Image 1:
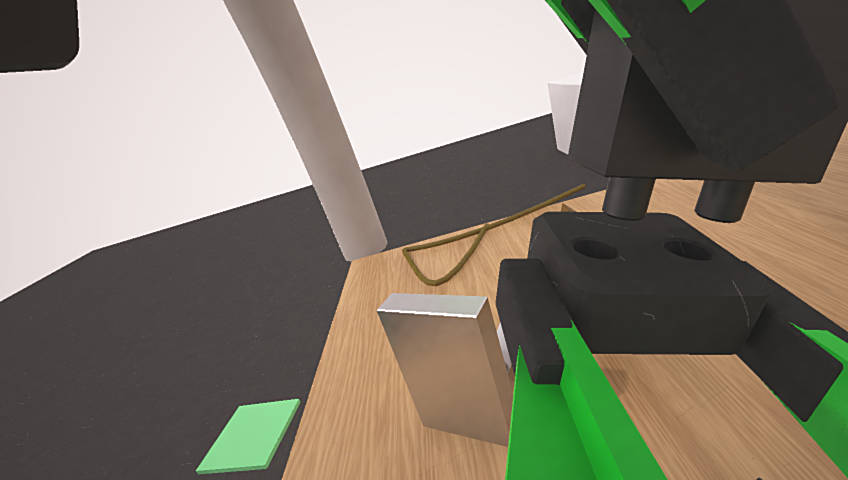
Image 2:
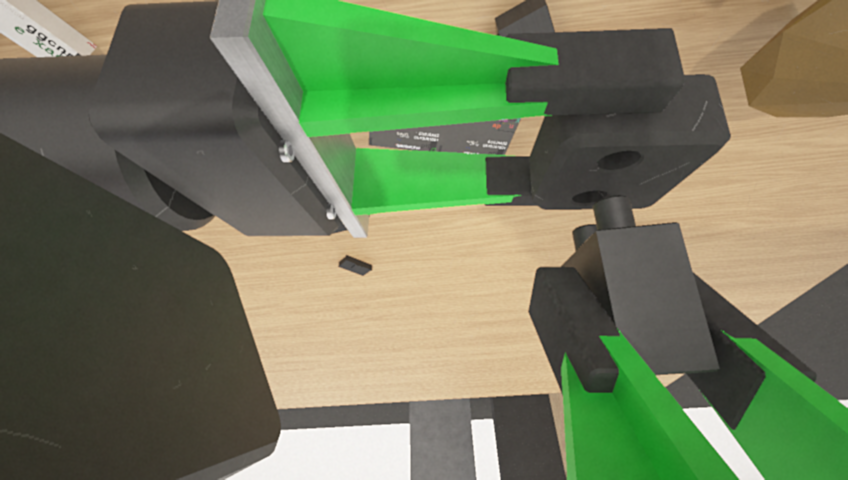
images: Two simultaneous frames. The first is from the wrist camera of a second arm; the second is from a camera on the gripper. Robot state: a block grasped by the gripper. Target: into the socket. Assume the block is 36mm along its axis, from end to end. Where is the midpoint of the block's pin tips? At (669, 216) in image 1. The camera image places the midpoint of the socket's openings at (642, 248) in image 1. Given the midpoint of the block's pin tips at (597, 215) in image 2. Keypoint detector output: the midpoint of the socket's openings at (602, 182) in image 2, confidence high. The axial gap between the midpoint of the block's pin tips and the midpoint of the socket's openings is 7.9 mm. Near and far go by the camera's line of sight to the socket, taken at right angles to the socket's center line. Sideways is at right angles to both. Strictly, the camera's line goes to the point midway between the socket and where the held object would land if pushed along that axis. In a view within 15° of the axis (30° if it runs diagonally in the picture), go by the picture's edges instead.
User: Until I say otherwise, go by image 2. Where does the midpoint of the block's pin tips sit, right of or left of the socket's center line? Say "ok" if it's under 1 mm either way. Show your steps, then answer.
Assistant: Leading end at (597, 215), socket at (602, 182)
Gap along the axis ≈ 7.9 mm
Pushed straight in, it lands at (593, 186)
Its miss has a component of 10.2 px left
Scale that way ≈ 4.39 px/mm
Offset = 10.2 / 4.39 = 2.3 mm
Answer: left
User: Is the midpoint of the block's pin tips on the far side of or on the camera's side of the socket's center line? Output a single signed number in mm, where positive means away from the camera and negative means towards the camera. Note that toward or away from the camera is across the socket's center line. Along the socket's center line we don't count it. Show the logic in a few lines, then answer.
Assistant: Image 2: leading end at (597, 215), socket at (602, 182)
Image 1: leading end at (669, 216), socket at (642, 248)
Let g be the gap along the axis, d the offset away from image 2's camera, and s the offset to the right in image 2
s ≈ -2.3 mm
In image 2 it looks 7.9 mm out along the axis: 0.91 g + 0.42 d + 0.01 s = 7.9
In image 1 it looks 2.9 mm across the axis (right is positive): 0.57 d - 0.82 s = 2.9
Solving: g = 7.9 mm, d = 1.8 mm
Answer: +1.8
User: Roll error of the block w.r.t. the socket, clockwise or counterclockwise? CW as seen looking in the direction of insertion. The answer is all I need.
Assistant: counterclockwise
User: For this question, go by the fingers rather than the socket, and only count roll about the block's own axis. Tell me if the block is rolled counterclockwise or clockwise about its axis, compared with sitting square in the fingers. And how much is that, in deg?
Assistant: 9 deg counterclockwise
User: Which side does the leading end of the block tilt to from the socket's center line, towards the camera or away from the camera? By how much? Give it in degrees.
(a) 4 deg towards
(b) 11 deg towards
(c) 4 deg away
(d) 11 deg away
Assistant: a
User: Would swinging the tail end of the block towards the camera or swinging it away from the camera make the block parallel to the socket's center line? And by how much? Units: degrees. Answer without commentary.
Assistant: 4 deg towards
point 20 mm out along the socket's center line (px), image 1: (671, 153)
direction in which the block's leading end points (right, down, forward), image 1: [-0.05, 0.92, 0.38]
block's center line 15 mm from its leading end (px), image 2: (609, 275)
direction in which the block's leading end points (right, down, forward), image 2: [-0.07, -0.95, 0.29]
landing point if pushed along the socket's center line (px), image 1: (658, 251)
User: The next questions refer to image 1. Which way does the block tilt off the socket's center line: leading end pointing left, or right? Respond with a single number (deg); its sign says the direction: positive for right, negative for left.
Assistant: +1
